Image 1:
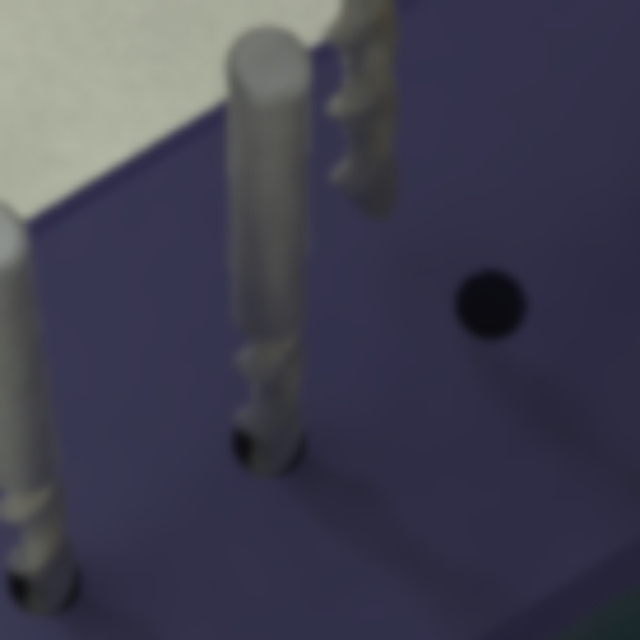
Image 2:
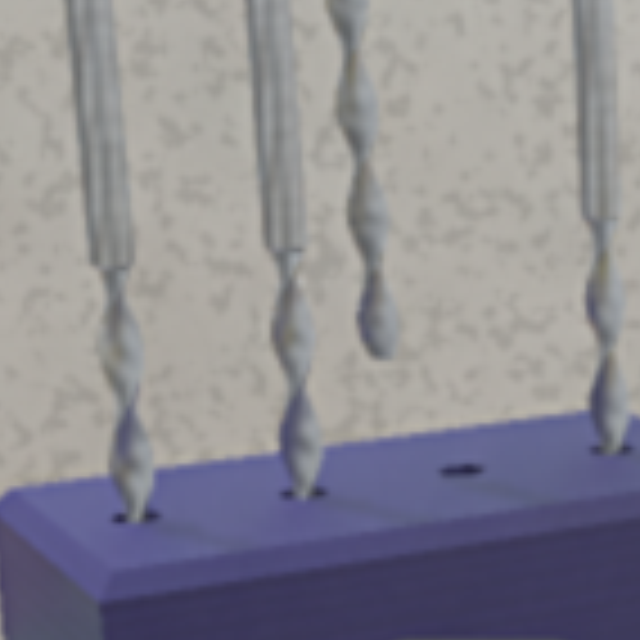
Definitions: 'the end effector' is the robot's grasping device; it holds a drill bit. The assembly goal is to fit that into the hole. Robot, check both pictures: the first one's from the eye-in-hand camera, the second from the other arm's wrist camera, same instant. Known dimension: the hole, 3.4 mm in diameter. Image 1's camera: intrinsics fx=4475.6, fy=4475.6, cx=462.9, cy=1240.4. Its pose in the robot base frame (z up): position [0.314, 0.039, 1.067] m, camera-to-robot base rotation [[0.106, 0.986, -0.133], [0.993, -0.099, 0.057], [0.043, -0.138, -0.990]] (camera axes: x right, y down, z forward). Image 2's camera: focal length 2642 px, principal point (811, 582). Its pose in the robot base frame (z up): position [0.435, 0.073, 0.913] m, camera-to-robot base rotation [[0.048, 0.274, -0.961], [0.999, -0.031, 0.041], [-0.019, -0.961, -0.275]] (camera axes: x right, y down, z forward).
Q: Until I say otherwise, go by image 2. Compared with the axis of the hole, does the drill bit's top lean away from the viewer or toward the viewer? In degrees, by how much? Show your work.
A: If it were straight, the drill bit would be seen about 79° from end-on
It's seen about 80° from end-on
Its top leans 80 - 79 = 1° away from the viewer, so its bottom points toward the viewer
Final answer: 1 deg away
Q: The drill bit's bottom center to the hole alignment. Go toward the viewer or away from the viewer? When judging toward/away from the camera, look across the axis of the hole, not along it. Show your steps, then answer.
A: Image 2: bottom at (381, 357), hole at (462, 470)
Image 1: bottom at (365, 195), hole at (490, 304)
Let g be the gap along the axis, d the offset away from image 2's camera, and s the offset to the right in image 2
s ≈ -5.4 mm
In image 2 it looks 8.7 mm out along the axis: 0.97 g + 0.23 d = 8.7
In image 1 it looks 3.9 mm out along the axis: 0.34 g + 0.88 d + 0.32 s = 3.9
Solving: g = 8.2 mm, d = 3.2 mm
Final answer: toward
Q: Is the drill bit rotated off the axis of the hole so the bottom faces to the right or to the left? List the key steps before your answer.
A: Bottom at (381, 357)
20 mm back along its center line: (354, 84)
If it were straight, that would be at (363, 83)
The difference has a component of 8.7 px to the left
At about 14.06 px/mm, that's 8.7 / 14.06 = 0.6 mm
Its top leans asin(0.6 / 20) = 2° that way, so its bottom points to the right
Final answer: right
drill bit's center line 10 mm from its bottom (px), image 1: (362, 107)
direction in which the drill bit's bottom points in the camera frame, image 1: [-0.01, 0.14, 0.99]
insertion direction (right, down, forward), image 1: [-0.04, 0.14, 0.99]
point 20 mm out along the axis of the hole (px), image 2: (446, 200)
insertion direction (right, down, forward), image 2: [0.02, 0.96, 0.28]
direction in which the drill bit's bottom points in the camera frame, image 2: [0.05, 0.96, 0.27]
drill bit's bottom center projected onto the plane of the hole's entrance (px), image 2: (388, 464)
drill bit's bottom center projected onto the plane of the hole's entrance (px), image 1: (361, 260)
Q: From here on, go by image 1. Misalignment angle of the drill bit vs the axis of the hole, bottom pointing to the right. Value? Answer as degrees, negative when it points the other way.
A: 2
